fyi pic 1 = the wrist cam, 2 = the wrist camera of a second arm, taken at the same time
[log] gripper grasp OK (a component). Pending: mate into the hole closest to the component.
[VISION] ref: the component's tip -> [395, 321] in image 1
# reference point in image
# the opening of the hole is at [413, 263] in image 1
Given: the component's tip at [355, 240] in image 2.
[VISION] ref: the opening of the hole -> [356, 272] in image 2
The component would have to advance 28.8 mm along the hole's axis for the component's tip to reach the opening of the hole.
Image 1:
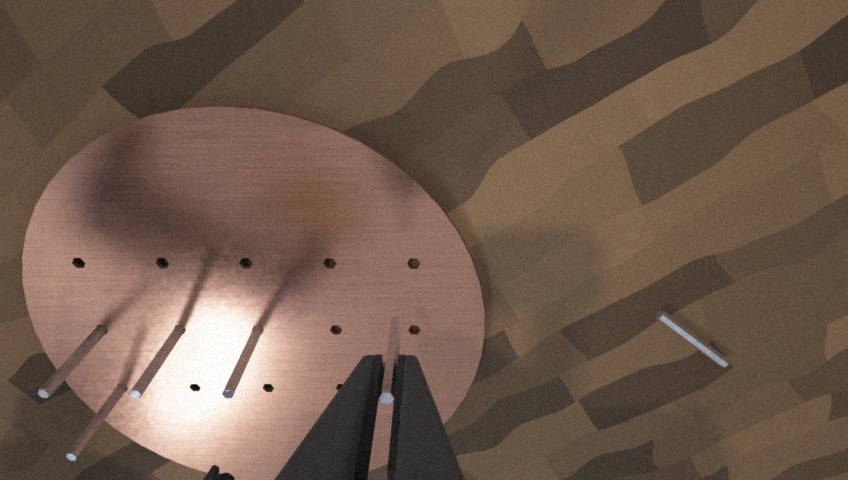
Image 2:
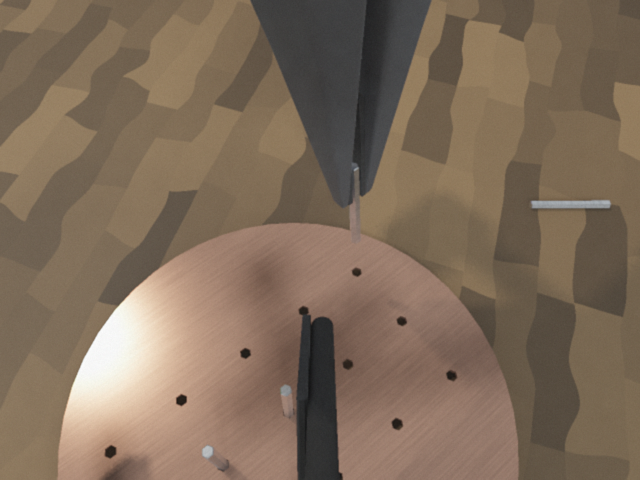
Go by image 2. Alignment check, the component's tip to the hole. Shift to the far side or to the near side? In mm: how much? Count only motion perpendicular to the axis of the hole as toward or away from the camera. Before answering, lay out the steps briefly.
Image 2: tip at [355, 240], hole at [356, 272]
Image 1: tip at [395, 321], hole at [413, 263]
Let g be the gap along the axis, d the offset away from image 2's camera, and s the offset to the right in image 2
s ≈ -2.4 mm
In image 2 it looks 10.1 mm out along the axis: 0.45 g + 0.89 d + 0.01 s = 10.1
In image 1 it looks 14.8 mm out along the axis: 0.5 g - 0.59 d + 0.64 s = 14.8
Solving: g = 28.9 mm, d = -3.2 mm
Answer: 3.2 mm to the far side
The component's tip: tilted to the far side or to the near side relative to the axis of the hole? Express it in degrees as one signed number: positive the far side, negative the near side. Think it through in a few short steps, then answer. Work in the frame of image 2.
Tip at [355, 240]
30 mm back along its center line: [353, 174]
If it were straight, that would be at [365, 185]
The difference has a component of 10.0 px to the far side
At about 2.9 px/mm, that's 10.0 / 2.9 = 3.4 mm
Its tail end leans asin(3.4 / 30) = 7° that way, so its tip points to the near side
Answer: -7
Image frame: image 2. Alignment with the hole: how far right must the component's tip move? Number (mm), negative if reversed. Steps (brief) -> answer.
Tip at [355, 240], hole at [356, 272]
Gap along the axis ≈ 28.8 mm
Pushed straight in, it lands at [349, 278]
Its miss has a component of 6.3 px left
Scale that way ≈ 2.67 px/mm
Offset = 6.3 / 2.67 = 2.4 mm
Answer: +2.4
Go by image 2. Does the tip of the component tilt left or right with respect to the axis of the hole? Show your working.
Tip at [355, 240]
30 mm back along its center line: [353, 174]
If it were straight, that would be at [365, 185]
The difference has a component of 14.0 px left
At about 3.61 px/mm, that's 14.0 / 3.61 = 3.9 mm
Its tail end leans asin(3.9 / 30) = 7° that way, so its tip points right
Answer: right
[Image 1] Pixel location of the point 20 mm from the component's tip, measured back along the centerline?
[390, 362]
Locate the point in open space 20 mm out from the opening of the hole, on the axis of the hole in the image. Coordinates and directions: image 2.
[361, 246]
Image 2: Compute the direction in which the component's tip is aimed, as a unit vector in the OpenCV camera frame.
[0.08, 0.62, 0.78]
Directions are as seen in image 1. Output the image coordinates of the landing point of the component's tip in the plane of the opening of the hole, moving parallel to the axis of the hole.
[400, 264]
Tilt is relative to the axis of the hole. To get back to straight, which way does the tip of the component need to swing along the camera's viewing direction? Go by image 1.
Toward the camera
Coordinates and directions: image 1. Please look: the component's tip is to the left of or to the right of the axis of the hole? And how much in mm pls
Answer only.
3.9 mm left
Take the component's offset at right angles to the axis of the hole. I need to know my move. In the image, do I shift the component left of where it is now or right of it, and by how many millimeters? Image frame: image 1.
Right of it, 3.9 mm
